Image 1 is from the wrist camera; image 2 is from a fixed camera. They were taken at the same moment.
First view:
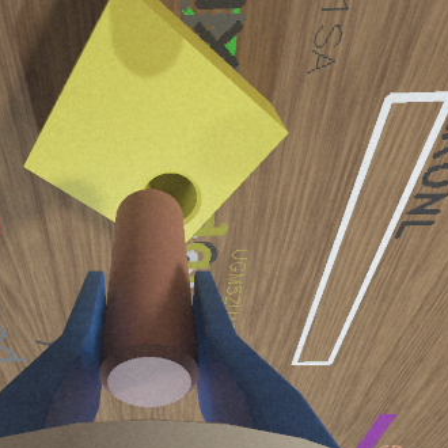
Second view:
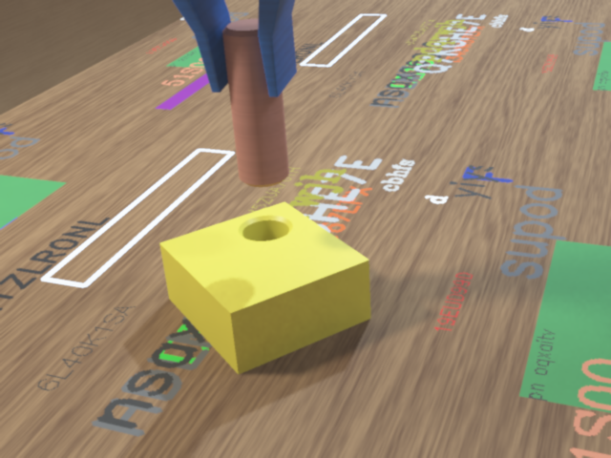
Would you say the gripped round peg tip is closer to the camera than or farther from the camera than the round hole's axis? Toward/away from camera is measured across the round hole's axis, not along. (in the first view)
closer
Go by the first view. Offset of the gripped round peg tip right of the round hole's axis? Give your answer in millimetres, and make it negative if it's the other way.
-7.8
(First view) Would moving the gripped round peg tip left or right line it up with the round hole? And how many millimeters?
7.8 mm right
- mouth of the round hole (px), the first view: [169, 201]
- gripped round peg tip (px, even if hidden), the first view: [149, 217]
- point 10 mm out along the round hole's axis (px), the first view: [170, 214]
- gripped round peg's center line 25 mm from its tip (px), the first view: [149, 262]
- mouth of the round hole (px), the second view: [265, 227]
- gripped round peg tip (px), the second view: [264, 178]
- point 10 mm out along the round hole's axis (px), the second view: [263, 209]
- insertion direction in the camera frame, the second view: [0.07, 0.88, 0.47]
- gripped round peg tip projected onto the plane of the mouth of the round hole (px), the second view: [270, 242]
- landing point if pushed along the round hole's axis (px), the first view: [149, 172]
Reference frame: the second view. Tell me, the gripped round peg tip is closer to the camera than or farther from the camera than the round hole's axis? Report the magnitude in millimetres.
14.9 mm closer
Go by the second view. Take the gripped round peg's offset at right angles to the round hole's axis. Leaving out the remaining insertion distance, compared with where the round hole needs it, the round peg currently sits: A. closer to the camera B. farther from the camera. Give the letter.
A
